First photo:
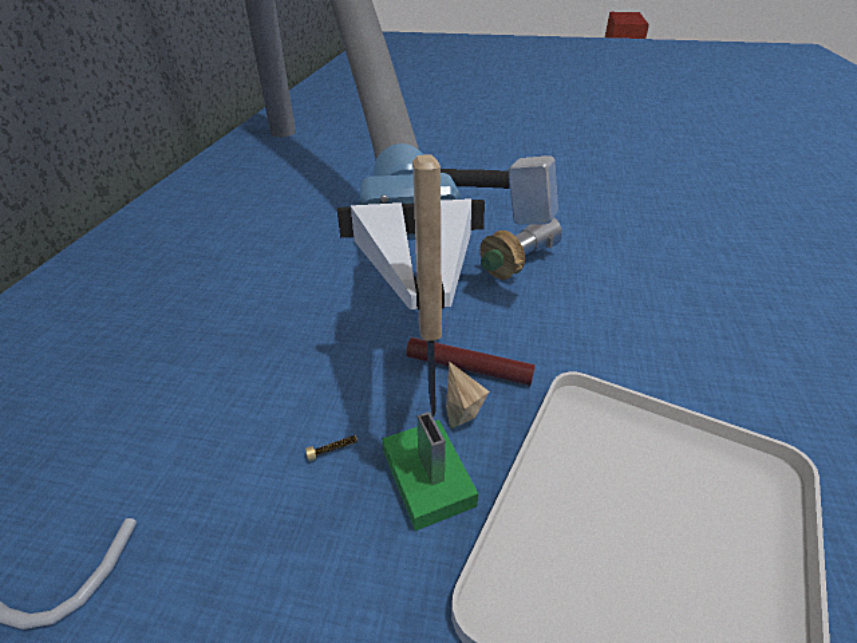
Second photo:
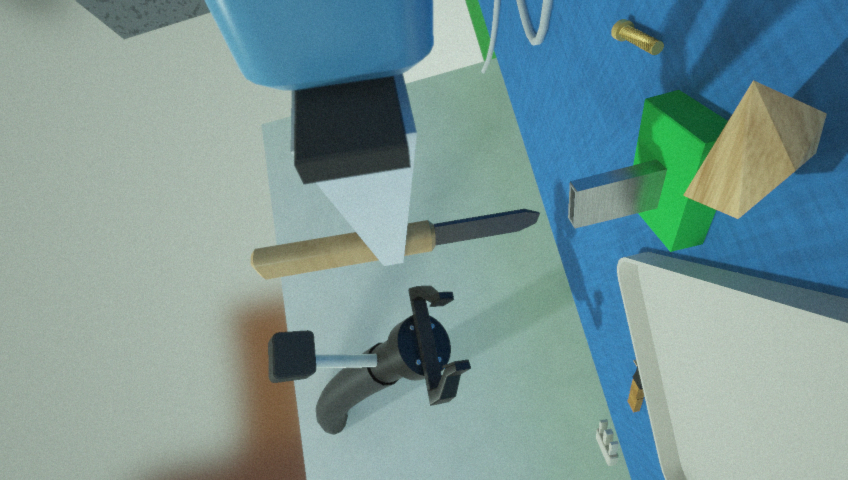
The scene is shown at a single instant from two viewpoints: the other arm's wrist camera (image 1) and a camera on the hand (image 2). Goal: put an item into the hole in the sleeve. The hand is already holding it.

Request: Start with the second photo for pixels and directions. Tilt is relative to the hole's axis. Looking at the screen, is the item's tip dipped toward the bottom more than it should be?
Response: Yes

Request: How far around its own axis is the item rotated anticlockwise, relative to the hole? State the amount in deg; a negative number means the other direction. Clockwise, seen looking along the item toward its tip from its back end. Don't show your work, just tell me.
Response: -16

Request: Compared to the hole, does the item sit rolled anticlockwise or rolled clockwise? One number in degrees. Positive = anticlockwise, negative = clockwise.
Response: -16

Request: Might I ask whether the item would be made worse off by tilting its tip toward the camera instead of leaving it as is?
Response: No

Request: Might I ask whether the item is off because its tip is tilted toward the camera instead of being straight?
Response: No

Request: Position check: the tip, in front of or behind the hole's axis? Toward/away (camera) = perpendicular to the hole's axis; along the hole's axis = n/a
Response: Behind

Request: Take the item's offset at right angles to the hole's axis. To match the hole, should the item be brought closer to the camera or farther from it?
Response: Closer
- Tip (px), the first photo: (432, 412)
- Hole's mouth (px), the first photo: (430, 427)
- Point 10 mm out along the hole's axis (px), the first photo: (430, 416)
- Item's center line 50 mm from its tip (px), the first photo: (430, 334)
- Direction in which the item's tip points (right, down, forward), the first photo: [0.02, 0.85, 0.52]
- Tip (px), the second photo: (537, 217)
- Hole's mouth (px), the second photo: (571, 205)
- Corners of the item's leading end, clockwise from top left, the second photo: (539, 211), (540, 213), (536, 223), (535, 221)
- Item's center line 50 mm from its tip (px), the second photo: (435, 235)
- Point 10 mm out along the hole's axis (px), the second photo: (550, 210)
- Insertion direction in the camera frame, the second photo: [0.97, -0.24, -0.08]
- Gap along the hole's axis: 16.3 mm
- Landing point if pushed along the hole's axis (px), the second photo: (571, 209)
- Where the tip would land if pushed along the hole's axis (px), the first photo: (432, 430)

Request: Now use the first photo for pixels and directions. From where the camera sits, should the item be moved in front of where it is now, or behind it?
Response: behind

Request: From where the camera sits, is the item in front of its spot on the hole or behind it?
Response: in front
